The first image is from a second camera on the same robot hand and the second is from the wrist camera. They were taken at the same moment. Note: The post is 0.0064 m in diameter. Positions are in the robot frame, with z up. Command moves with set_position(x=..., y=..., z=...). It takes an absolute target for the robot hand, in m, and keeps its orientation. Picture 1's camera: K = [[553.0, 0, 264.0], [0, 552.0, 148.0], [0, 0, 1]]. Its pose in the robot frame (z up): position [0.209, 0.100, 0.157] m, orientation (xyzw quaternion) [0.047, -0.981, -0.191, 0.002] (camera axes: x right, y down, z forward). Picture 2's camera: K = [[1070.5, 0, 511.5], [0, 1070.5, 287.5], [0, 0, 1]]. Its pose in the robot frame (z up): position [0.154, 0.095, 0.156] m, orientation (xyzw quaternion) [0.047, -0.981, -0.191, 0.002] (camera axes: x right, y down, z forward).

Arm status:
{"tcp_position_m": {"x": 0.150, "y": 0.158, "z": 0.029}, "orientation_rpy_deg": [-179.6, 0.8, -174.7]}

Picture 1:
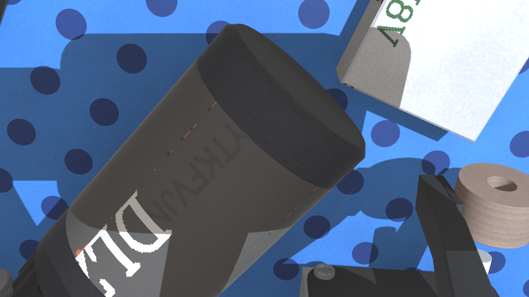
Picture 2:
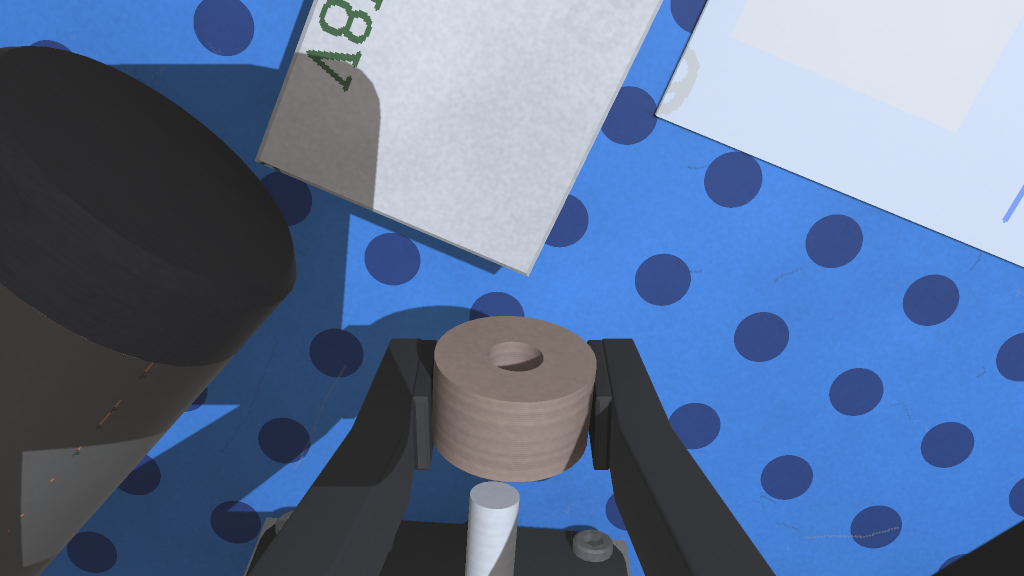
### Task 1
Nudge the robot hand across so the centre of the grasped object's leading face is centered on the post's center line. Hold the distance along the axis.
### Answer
set_position(x=0.151, y=0.158, z=0.030)
